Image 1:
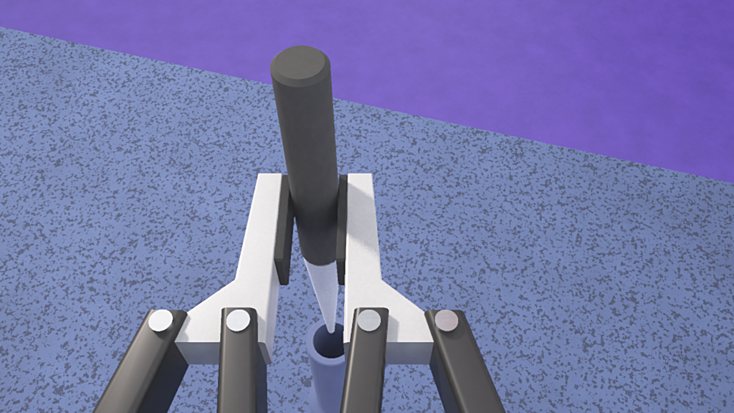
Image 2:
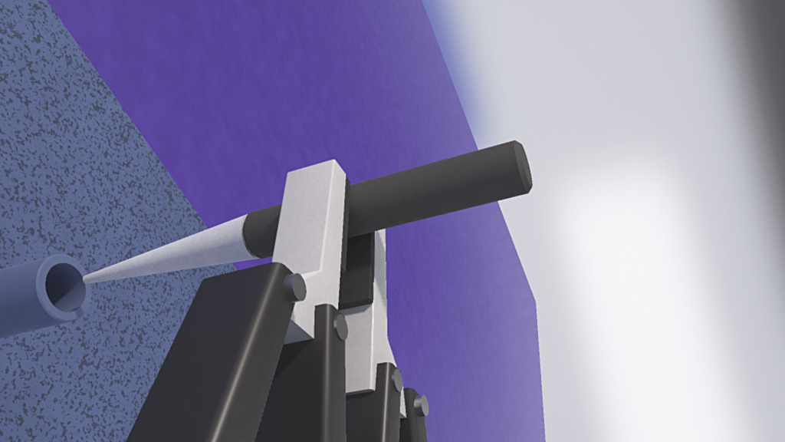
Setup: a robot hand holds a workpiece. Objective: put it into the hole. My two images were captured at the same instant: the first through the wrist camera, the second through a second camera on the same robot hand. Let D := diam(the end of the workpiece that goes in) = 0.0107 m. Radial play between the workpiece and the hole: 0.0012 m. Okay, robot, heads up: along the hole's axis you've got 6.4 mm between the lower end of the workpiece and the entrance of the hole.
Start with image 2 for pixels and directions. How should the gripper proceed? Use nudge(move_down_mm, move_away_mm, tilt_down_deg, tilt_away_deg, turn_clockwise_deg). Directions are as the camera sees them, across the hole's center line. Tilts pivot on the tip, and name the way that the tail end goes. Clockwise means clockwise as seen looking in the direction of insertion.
nudge(0.6, -0.5, 0, 0, 0)
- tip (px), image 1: (331, 330)
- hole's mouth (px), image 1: (332, 340)
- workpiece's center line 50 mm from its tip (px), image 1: (321, 249)
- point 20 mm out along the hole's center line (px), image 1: (329, 313)
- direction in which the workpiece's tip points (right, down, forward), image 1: [0.00, 0.59, 0.81]
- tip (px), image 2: (86, 279)
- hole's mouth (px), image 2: (66, 287)
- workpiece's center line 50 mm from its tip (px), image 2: (252, 236)
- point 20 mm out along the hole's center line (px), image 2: (127, 271)
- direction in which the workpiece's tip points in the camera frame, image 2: [-0.92, 0.23, 0.31]
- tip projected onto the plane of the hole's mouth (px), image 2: (67, 284)
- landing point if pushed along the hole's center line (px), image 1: (332, 338)
